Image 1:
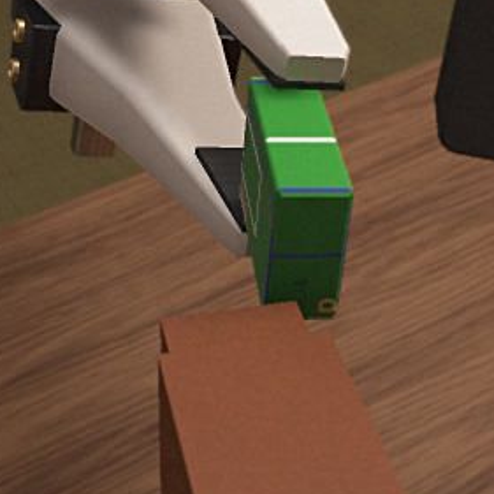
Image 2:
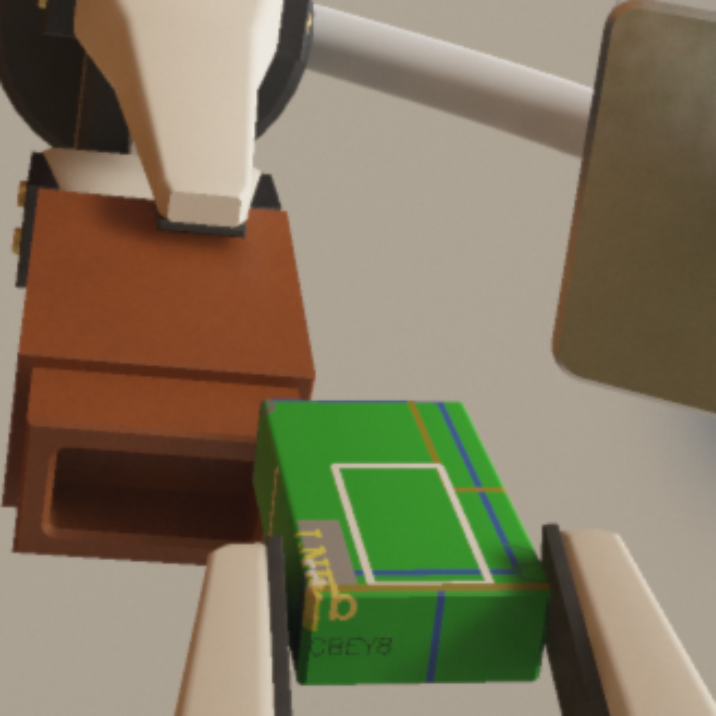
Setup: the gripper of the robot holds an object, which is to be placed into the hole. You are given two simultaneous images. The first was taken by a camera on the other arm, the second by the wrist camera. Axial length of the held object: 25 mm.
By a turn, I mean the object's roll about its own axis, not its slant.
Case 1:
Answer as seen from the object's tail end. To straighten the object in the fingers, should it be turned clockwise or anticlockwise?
Anticlockwise

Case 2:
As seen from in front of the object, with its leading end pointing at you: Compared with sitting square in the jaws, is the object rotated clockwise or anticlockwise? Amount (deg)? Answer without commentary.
Anticlockwise, 7.8°
